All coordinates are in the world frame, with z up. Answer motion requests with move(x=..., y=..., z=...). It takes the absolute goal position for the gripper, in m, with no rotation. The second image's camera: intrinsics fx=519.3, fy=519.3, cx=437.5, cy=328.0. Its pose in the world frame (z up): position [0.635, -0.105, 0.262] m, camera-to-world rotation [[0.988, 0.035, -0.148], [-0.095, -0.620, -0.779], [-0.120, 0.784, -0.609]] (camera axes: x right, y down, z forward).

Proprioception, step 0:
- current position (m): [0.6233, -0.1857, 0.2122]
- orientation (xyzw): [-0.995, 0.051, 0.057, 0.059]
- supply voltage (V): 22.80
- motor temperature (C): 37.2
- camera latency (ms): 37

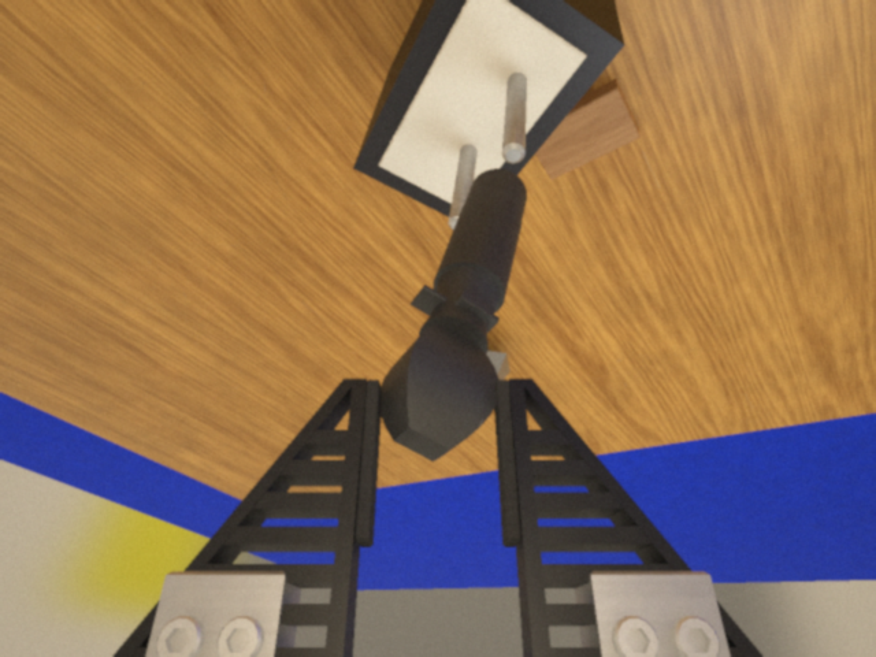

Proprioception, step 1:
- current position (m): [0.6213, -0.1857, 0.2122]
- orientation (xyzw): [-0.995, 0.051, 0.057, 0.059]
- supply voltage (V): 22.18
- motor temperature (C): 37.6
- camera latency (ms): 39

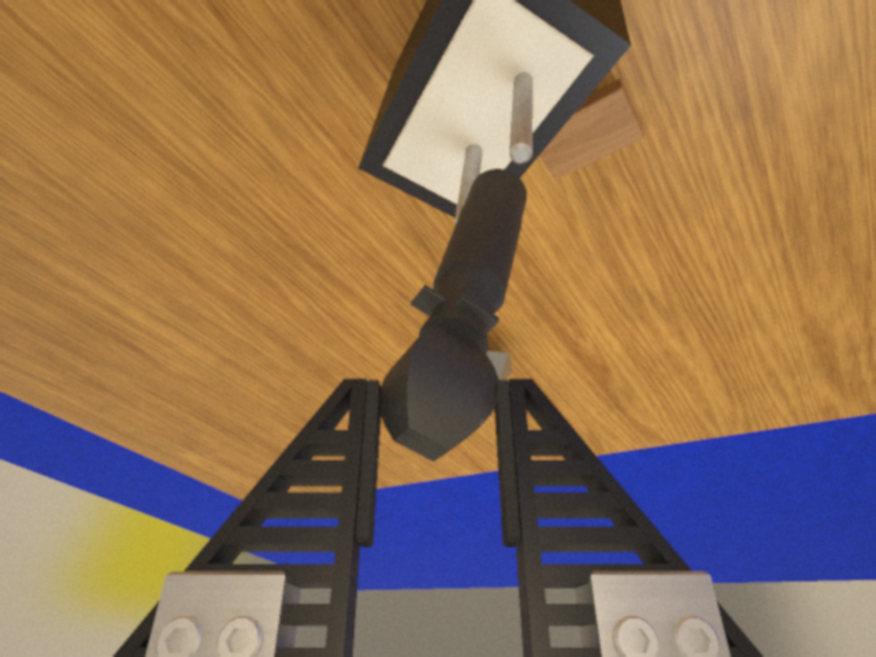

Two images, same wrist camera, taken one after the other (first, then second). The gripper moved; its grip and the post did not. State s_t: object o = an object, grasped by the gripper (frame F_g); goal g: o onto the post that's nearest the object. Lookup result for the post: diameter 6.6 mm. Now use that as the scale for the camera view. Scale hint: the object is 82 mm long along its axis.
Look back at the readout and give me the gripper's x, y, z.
[0.6213, -0.1857, 0.2122]
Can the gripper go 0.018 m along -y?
move(x=0.6213, y=-0.2037, z=0.2122)
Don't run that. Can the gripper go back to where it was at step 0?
move(x=0.6233, y=-0.1857, z=0.2122)
